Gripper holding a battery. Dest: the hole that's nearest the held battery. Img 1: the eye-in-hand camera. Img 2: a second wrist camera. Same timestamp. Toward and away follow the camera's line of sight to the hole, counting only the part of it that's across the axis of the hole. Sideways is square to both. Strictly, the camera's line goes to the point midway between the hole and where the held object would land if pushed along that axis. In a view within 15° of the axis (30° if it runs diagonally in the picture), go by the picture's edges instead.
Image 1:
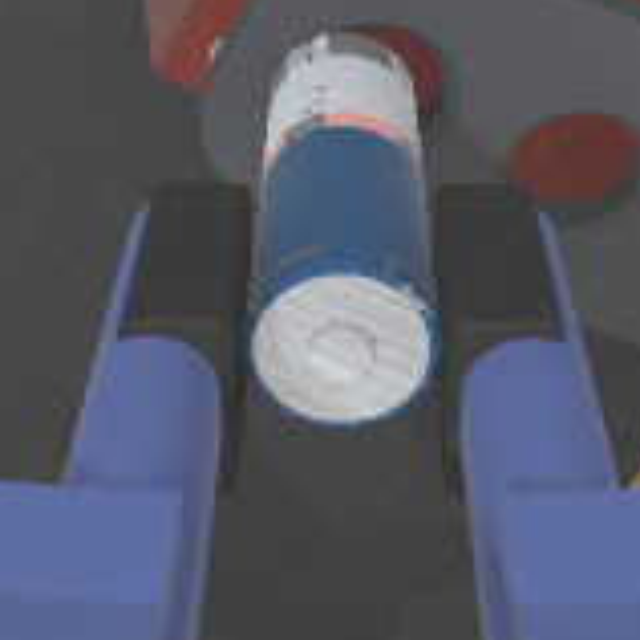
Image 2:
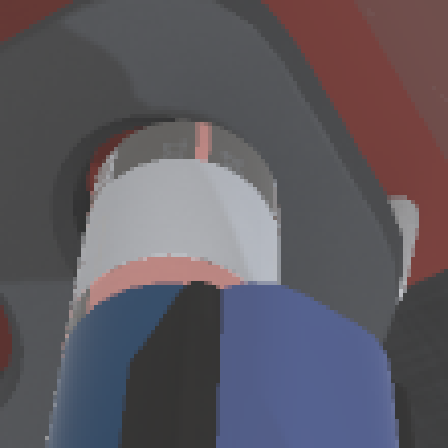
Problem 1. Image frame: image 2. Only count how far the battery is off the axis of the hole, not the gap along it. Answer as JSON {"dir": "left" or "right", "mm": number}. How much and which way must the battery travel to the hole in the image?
{"dir": "left", "mm": 1.4}
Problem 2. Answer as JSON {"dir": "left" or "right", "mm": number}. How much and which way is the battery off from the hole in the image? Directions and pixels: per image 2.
{"dir": "right", "mm": 1.4}
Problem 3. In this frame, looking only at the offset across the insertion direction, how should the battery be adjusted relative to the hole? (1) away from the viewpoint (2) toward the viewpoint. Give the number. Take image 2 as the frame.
1
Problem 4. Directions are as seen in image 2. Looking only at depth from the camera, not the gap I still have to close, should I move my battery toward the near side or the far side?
Toward the far side.
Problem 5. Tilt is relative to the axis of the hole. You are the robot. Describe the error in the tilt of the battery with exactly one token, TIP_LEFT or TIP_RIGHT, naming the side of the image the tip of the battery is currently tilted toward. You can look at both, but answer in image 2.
TIP_LEFT
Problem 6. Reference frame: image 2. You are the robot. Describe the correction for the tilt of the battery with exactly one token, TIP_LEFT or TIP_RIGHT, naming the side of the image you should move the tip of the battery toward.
TIP_RIGHT
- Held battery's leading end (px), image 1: (343, 97)
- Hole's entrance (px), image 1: (374, 97)
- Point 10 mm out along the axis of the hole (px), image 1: (376, 140)
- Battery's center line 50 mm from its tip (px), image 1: (341, 277)
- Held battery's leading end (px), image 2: (184, 203)
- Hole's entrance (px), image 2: (159, 221)
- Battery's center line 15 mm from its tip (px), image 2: (178, 280)
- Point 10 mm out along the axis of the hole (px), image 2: (136, 262)
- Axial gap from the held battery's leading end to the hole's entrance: 1.6 mm
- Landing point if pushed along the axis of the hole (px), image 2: (188, 196)
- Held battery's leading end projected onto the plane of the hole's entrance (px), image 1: (342, 91)
